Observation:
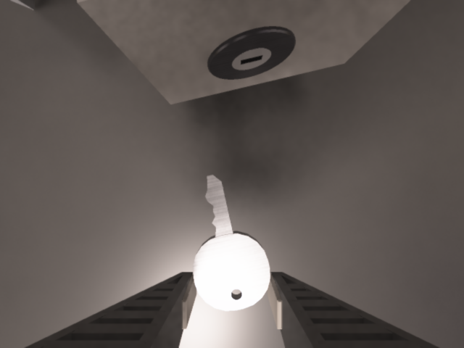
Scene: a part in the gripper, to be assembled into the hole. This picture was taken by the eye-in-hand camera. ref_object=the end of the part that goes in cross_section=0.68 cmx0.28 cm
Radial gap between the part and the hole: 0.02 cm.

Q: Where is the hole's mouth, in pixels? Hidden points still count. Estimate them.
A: (251, 59)
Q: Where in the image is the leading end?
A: (210, 175)
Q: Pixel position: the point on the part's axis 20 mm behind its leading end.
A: (222, 230)
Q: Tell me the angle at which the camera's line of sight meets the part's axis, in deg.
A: 90 degrees
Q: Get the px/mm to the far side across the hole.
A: 1.5
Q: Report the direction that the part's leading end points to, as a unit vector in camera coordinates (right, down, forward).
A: [-0.22, -0.98, -0.01]
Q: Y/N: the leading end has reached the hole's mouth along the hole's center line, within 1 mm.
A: no
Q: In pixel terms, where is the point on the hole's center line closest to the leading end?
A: (274, 160)
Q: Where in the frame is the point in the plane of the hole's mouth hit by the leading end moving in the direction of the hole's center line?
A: (188, 83)
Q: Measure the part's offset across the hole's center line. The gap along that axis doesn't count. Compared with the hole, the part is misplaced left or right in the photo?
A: Left
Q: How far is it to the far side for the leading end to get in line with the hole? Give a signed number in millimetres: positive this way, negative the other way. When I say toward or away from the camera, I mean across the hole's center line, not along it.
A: -6
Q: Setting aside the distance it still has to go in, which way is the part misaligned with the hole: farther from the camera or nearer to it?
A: Farther
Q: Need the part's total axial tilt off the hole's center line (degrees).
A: 1 degree
